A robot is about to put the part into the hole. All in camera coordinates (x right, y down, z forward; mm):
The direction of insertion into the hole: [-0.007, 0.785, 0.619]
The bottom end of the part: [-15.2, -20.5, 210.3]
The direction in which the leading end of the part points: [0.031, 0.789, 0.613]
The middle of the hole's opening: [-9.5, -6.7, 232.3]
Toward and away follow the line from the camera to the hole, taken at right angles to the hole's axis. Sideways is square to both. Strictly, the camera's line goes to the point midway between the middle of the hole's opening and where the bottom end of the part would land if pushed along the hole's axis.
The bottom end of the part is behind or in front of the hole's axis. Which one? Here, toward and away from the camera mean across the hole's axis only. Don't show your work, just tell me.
in front
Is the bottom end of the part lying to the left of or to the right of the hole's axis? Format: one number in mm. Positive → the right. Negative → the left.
-6.4
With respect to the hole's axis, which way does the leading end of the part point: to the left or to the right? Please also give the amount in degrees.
right, 2°
